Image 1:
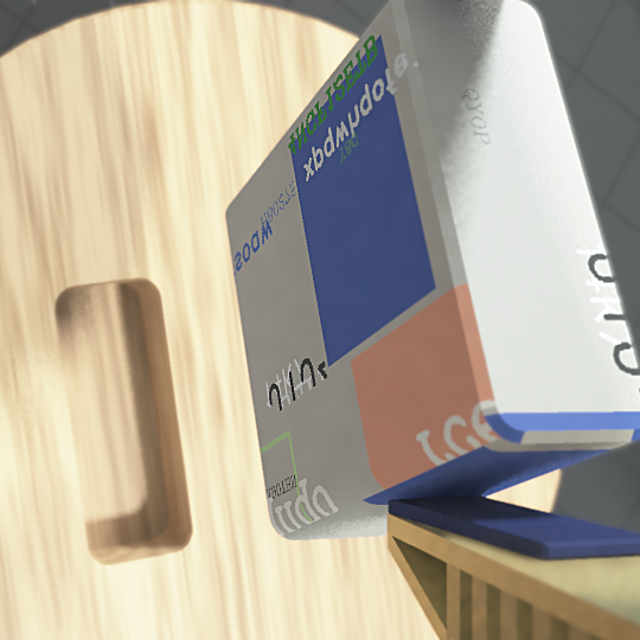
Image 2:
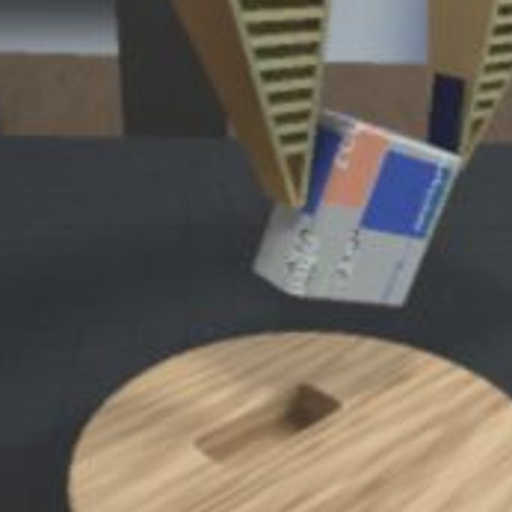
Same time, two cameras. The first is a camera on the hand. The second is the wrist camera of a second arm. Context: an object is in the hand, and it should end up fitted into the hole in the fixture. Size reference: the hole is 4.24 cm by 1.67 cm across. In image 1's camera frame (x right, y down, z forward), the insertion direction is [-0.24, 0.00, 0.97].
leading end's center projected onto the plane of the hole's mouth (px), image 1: (188, 360)
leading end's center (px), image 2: (330, 289)
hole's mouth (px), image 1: (125, 420)
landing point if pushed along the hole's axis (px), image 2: (321, 429)
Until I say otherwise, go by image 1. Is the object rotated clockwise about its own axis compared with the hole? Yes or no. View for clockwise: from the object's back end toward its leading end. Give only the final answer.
yes
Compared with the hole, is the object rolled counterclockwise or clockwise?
clockwise
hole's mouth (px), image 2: (270, 423)
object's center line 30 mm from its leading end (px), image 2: (375, 172)
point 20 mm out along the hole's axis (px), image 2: (272, 359)
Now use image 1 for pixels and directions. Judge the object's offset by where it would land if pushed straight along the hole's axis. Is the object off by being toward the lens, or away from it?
Away from the lens, 9 mm.
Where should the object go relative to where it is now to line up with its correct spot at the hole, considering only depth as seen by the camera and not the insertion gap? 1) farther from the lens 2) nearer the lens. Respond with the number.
2
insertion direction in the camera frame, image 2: [-0.06, 0.89, 0.46]
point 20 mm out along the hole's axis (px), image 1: (164, 430)
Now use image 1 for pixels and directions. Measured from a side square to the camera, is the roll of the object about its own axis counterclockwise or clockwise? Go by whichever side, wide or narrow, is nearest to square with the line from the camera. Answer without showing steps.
clockwise
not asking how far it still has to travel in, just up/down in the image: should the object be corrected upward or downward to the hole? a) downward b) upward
a
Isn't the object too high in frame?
Yes
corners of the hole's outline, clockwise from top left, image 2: (187, 443), (303, 381), (347, 405), (232, 473)
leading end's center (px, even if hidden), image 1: (304, 362)
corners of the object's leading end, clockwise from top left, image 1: (226, 206), (329, 212), (388, 530), (275, 535)
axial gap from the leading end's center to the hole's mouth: 42 mm
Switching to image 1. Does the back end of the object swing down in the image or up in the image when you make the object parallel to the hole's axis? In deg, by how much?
down, 20°
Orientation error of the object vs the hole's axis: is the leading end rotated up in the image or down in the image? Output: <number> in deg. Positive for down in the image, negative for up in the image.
20
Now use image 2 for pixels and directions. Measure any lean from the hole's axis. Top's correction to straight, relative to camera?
11° toward the camera.
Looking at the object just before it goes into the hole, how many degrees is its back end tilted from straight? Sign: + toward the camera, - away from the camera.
-11°
